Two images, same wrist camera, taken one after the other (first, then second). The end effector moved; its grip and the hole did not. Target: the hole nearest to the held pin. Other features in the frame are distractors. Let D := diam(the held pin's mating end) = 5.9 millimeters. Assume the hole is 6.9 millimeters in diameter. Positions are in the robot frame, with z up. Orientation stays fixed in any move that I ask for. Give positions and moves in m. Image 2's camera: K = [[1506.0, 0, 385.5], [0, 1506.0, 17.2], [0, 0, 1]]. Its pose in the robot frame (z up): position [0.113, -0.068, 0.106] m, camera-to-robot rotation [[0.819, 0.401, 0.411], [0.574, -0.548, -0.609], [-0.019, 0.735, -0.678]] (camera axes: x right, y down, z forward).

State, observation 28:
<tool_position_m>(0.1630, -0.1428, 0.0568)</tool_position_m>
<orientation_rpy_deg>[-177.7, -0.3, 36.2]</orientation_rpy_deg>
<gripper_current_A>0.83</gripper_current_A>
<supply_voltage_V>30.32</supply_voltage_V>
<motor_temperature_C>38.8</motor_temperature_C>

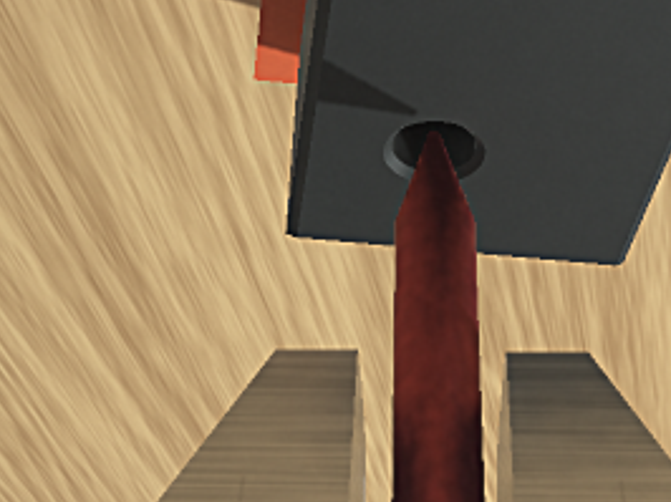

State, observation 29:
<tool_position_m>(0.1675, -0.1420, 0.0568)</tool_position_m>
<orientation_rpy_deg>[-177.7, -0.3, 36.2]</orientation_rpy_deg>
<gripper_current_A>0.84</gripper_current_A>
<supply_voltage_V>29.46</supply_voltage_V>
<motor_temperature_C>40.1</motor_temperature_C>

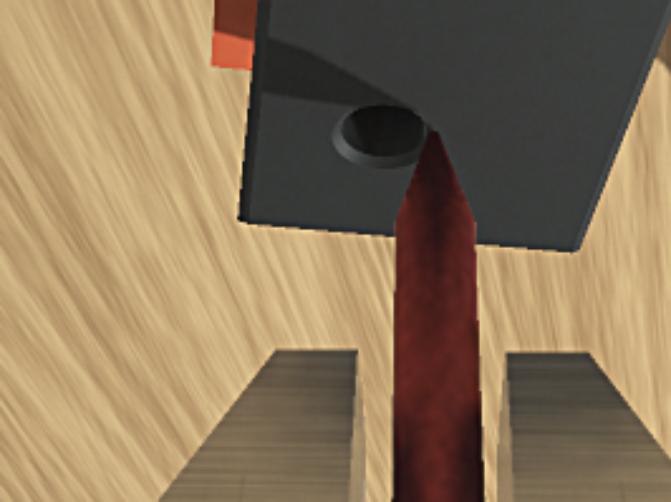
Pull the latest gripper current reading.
0.84 A

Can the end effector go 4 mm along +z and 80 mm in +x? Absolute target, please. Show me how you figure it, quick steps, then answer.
Now at (0.1675, -0.1420, 0.0568)
Move by (0.0800, 0.0000, 0.0040)
x: 0.1675 + 0.0800 = 0.2475
y: -0.1420 + 0.0000 = -0.1420
z: 0.0568 + 0.0040 = 0.0608
=> (0.2475, -0.1420, 0.0608)
